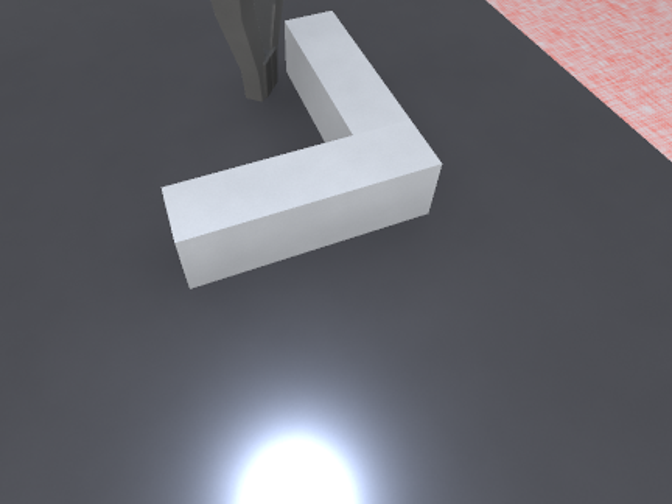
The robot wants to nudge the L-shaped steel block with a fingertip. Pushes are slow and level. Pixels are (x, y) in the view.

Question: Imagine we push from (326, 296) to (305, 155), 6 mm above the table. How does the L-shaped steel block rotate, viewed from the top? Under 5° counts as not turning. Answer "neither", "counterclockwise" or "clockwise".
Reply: clockwise
